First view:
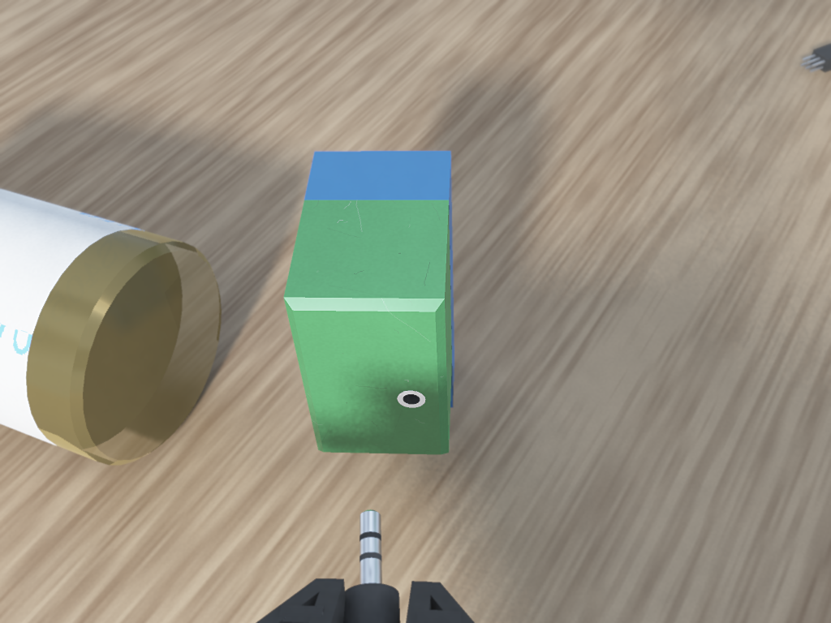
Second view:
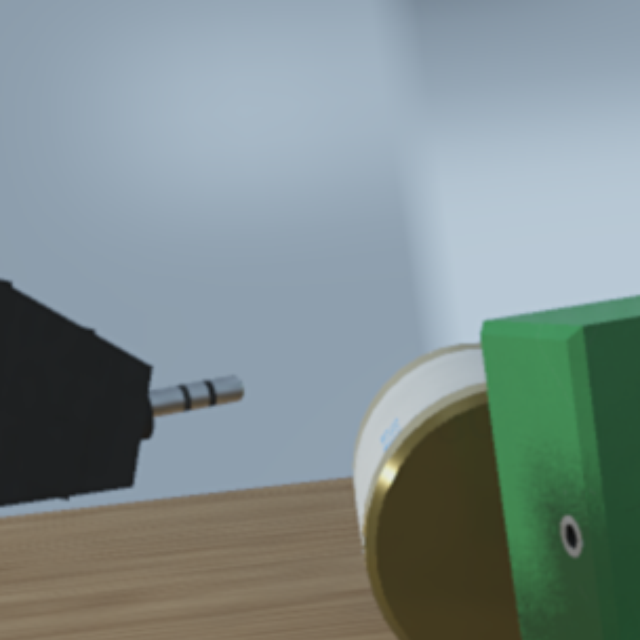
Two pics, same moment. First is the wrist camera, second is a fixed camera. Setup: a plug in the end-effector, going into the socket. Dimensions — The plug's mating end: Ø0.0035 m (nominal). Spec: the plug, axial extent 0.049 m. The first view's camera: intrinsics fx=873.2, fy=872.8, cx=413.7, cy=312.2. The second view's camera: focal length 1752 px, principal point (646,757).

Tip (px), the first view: (370,513)
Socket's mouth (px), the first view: (411,399)
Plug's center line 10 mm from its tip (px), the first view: (370,570)
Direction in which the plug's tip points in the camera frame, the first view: [-0.04, -0.74, 0.67]
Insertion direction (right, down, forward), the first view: [0.05, -0.74, 0.67]
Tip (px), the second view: (240,387)
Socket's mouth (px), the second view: (571,536)
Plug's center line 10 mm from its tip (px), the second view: (169,400)
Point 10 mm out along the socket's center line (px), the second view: (511,550)
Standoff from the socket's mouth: 0.045 m
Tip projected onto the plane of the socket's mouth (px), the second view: (537,337)
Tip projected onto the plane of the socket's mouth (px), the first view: (390,310)
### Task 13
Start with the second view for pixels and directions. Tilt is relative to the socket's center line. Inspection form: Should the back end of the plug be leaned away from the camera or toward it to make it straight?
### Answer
The back end should be leaned 5° away from the camera.
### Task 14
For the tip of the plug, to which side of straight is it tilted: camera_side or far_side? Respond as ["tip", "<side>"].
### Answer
["tip", "far_side"]
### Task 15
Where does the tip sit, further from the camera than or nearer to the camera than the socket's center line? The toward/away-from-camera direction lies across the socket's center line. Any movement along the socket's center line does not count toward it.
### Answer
Nearer
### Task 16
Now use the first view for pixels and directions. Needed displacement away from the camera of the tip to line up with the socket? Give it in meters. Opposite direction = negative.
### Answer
+0.029
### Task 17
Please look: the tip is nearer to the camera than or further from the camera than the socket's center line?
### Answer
Nearer
